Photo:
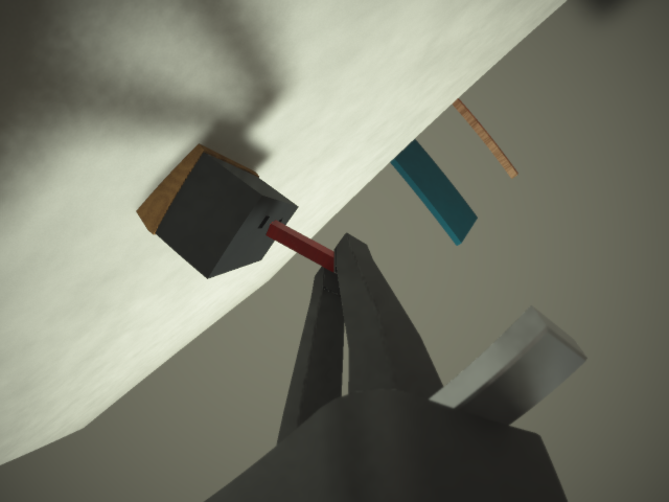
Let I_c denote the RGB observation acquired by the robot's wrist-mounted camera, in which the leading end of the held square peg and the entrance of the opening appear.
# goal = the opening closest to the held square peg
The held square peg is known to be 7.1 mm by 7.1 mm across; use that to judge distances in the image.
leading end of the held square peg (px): (270, 227)
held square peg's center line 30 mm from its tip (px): (322, 255)
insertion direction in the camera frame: [-0.80, -0.59, 0.02]
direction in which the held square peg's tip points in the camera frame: [-0.88, -0.48, 0.00]
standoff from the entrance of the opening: 5.2 mm
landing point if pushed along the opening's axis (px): (262, 221)

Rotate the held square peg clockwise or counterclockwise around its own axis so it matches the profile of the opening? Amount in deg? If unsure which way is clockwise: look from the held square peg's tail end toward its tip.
Can't tell exactly from this view: probably between 39° clockwise and 3° clockwise. A closer look or another angle would help.

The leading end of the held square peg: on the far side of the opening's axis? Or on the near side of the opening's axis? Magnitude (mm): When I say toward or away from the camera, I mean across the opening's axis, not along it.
Can't tell exactly from this view: somewhere between 10.0 mm to the near side and 0.0 mm. I'd look again from closer, or from another side.

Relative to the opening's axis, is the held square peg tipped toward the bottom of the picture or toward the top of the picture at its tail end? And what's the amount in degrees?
up, 8°
